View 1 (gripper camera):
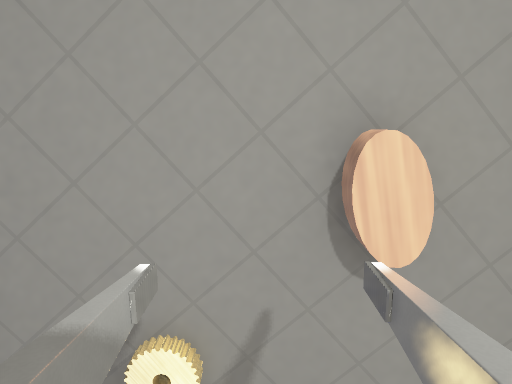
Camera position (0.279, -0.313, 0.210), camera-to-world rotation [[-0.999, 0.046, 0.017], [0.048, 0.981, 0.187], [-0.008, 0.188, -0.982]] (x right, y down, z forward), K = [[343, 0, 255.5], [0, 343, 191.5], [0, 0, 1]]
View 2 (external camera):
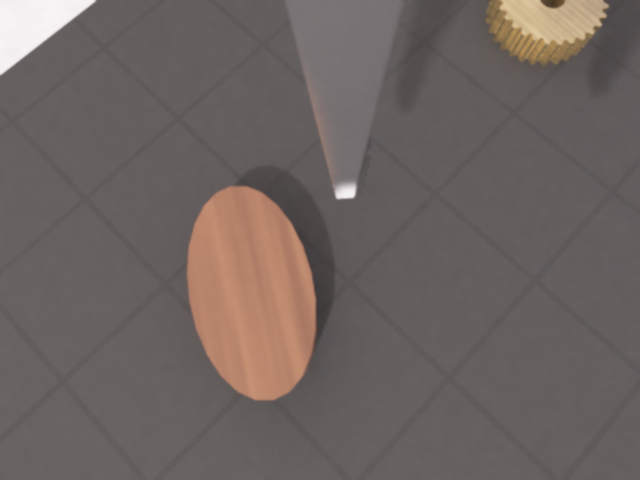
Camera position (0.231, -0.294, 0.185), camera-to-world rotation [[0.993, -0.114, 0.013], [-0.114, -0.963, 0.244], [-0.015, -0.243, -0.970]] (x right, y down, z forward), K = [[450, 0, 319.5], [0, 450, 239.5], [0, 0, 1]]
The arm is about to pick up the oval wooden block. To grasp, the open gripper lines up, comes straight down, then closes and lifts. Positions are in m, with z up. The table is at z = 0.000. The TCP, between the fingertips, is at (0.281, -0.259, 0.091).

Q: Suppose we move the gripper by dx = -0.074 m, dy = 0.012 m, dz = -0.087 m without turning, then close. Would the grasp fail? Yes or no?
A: No
